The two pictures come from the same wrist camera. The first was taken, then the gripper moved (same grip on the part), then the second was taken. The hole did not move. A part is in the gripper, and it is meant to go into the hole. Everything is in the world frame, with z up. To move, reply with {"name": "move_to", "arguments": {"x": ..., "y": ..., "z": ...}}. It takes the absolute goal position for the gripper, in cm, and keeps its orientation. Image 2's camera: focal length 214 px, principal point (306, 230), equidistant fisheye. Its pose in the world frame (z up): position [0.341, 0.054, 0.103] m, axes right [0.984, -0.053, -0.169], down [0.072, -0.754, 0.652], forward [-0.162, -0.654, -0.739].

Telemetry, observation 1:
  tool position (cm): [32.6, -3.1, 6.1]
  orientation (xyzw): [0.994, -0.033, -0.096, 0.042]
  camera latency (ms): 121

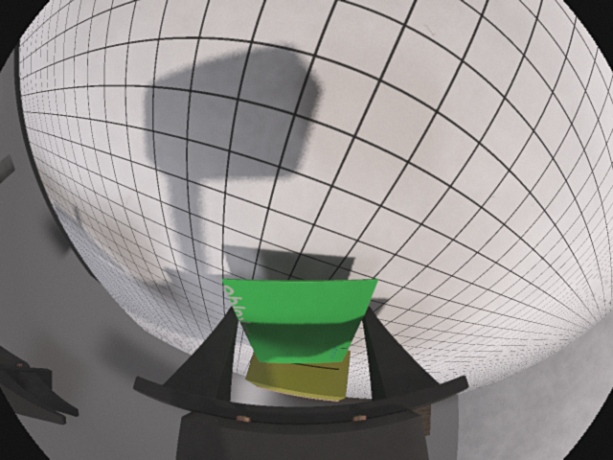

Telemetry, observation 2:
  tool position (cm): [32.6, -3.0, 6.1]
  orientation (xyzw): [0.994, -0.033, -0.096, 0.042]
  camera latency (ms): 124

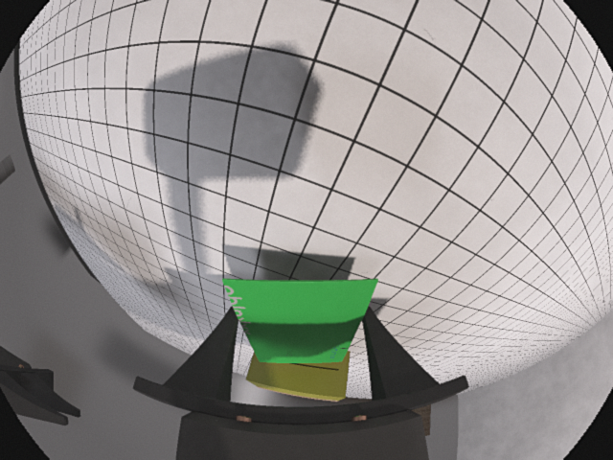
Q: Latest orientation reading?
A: [0.994, -0.033, -0.096, 0.042]
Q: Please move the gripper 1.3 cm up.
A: {"name": "move_to", "arguments": {"x": 32.6, "y": -3.0, "z": 7.4}}
